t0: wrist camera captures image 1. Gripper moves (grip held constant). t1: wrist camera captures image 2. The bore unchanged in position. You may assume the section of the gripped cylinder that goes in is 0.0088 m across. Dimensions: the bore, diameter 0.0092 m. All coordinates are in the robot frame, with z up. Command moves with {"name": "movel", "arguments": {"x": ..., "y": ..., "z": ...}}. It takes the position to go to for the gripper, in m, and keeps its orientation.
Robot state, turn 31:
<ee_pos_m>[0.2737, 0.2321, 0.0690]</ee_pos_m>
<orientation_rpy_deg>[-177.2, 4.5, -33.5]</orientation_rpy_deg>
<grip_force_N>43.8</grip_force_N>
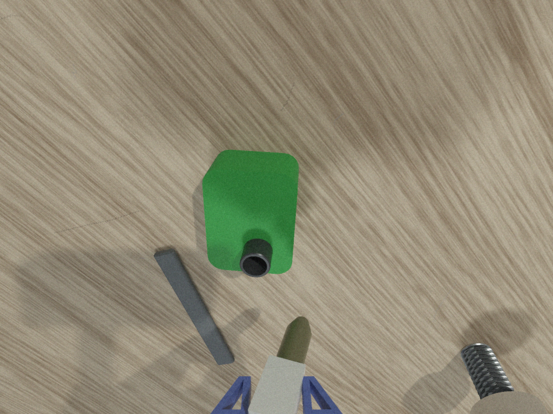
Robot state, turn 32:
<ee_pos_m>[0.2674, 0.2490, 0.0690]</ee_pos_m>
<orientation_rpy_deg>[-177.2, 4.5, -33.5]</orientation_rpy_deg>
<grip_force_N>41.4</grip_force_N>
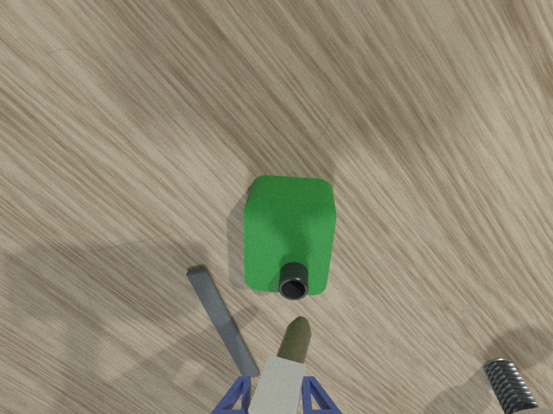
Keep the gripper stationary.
{"name": "movel", "arguments": {"x": 0.2674, "y": 0.2490, "z": 0.0690}}

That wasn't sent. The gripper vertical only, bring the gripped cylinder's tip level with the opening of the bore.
{"name": "movel", "arguments": {"x": 0.2674, "y": 0.2490, "z": 0.0557}}
